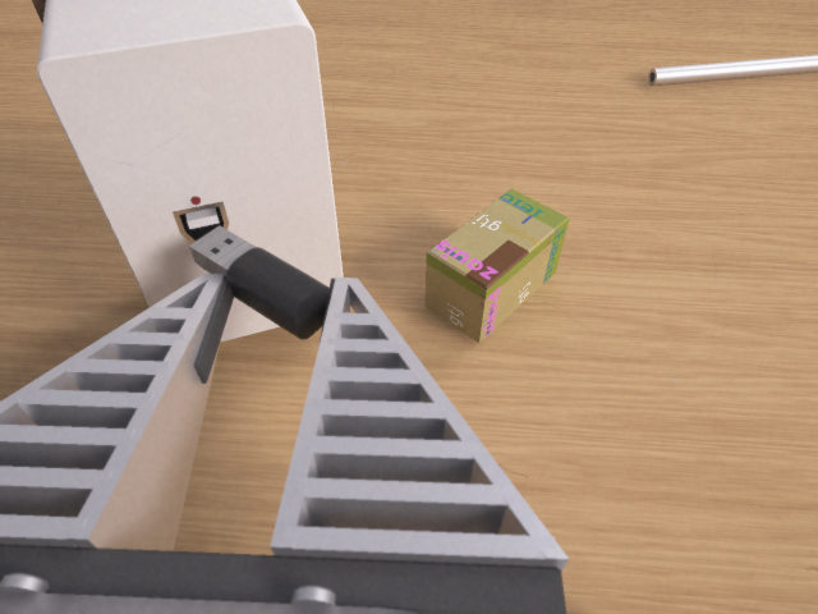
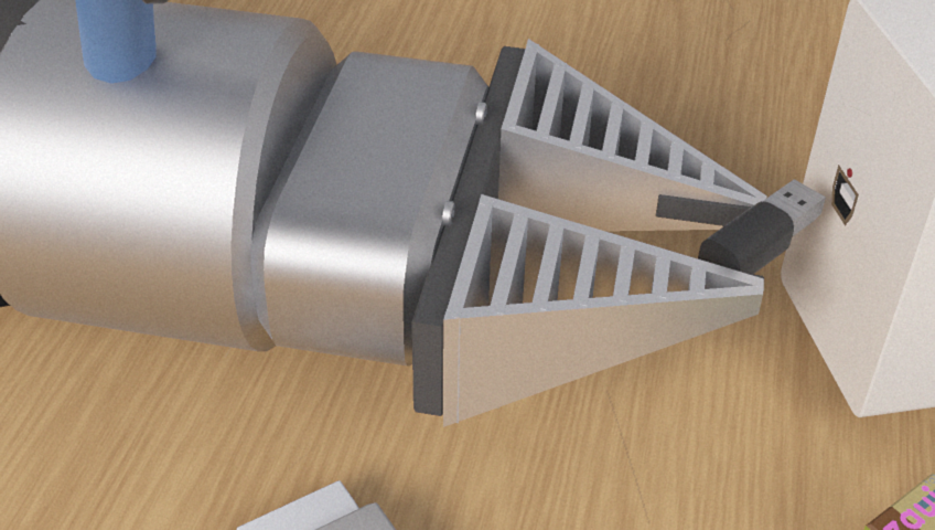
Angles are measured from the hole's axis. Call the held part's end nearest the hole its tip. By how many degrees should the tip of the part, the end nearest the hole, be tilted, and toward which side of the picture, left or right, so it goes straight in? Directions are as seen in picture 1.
33° to the right

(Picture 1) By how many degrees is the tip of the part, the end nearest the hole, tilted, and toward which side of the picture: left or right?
33° to the left

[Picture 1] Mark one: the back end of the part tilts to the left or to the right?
right

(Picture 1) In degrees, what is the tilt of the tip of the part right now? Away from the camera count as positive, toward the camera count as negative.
+4°
